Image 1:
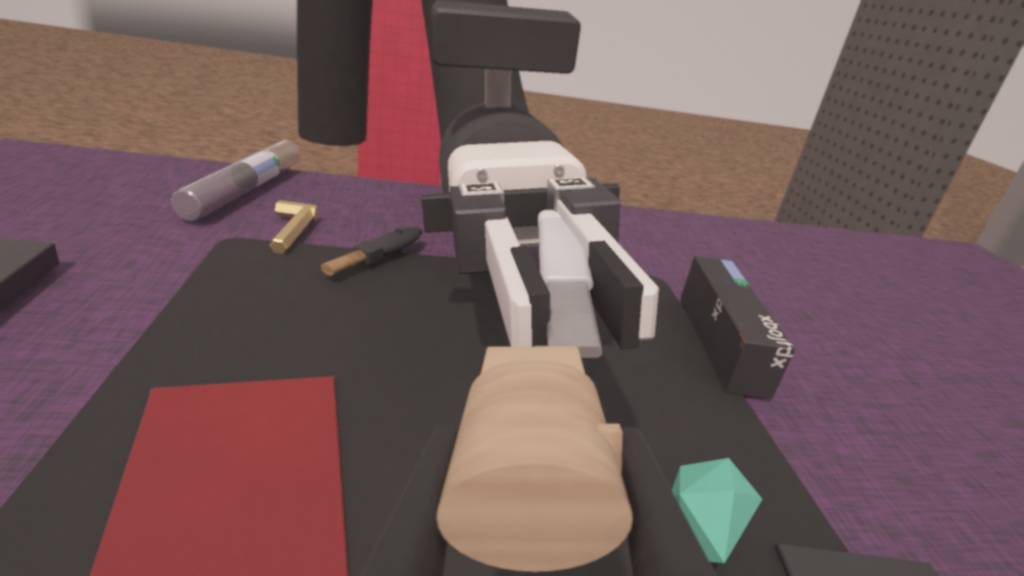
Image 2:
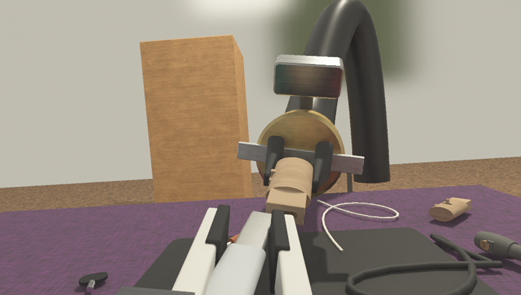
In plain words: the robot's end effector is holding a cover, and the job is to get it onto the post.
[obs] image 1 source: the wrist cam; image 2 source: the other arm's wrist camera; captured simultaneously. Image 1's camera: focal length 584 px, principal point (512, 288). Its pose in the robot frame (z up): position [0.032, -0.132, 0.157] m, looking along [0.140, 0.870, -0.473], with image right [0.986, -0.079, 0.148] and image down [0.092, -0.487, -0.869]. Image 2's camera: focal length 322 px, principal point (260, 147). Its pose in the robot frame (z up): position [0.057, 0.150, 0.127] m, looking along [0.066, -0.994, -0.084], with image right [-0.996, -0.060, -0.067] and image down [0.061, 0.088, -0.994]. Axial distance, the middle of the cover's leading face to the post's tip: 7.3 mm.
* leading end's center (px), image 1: (532, 369)
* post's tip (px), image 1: (575, 352)
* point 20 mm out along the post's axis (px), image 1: (581, 399)
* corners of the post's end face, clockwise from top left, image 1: (548, 346), (602, 346), (601, 357), (548, 357)
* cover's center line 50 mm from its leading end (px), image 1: (533, 482)
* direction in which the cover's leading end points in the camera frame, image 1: [0.03, -0.21, 0.98]
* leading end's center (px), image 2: (284, 214)
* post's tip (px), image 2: (263, 215)
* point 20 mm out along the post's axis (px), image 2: (269, 202)
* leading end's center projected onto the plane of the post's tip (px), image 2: (283, 219)
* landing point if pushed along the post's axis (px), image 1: (532, 353)
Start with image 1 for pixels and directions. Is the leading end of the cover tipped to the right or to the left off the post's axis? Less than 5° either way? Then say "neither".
neither
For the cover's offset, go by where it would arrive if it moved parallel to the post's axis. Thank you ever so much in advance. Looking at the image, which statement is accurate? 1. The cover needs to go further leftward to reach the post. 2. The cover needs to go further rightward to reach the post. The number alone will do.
2
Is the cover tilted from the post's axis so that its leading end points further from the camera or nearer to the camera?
further
